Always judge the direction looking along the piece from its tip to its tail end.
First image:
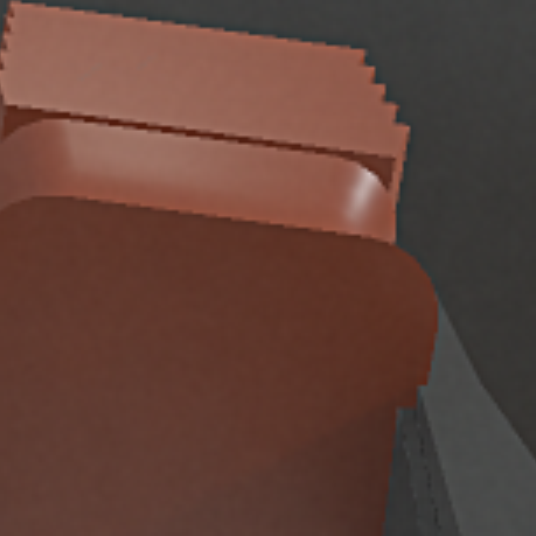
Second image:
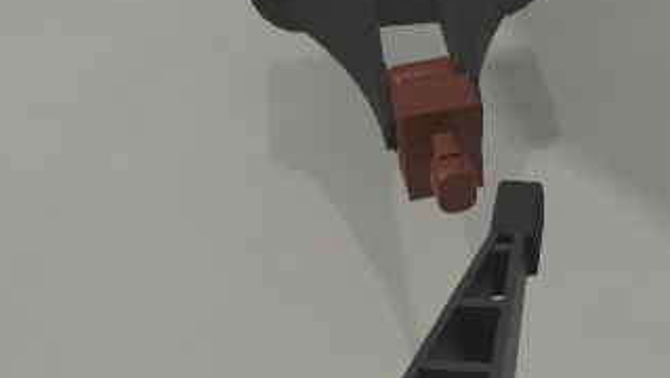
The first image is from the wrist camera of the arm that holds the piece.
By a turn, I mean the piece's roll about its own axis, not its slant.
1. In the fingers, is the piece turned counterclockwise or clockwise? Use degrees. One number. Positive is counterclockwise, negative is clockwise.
3

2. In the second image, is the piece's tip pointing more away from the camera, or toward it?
toward
